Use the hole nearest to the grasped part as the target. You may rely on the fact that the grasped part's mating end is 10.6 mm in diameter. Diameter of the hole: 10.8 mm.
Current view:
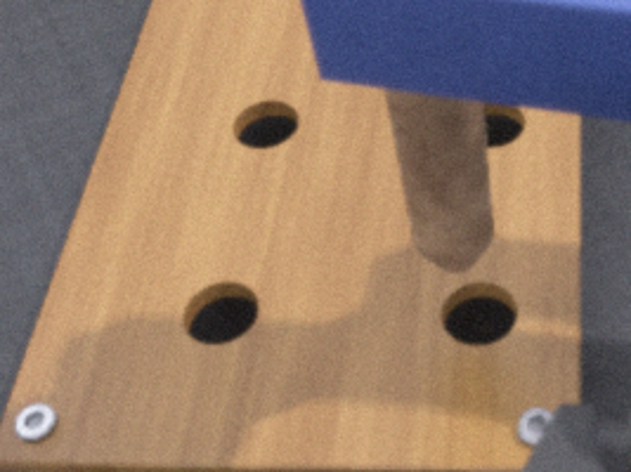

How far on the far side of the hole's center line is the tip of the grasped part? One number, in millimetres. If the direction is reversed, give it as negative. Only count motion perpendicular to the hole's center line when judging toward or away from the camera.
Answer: 0.6
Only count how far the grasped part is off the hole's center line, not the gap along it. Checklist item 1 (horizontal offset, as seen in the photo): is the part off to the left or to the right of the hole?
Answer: Left
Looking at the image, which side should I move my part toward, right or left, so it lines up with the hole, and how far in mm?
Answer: Right, 2.1 mm
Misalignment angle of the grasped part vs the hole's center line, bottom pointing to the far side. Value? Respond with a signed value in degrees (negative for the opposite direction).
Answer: 5
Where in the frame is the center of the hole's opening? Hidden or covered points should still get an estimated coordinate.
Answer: [479, 313]
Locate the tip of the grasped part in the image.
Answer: [456, 257]
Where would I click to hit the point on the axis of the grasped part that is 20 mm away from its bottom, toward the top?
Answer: [444, 168]
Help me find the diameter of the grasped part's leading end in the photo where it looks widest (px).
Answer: 40
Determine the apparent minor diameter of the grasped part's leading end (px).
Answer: 33
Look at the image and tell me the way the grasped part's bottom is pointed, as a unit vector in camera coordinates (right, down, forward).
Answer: [0.03, 0.59, 0.80]
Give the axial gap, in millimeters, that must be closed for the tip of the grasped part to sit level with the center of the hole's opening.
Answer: 12.9 mm
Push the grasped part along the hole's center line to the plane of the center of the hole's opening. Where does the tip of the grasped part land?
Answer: [464, 312]
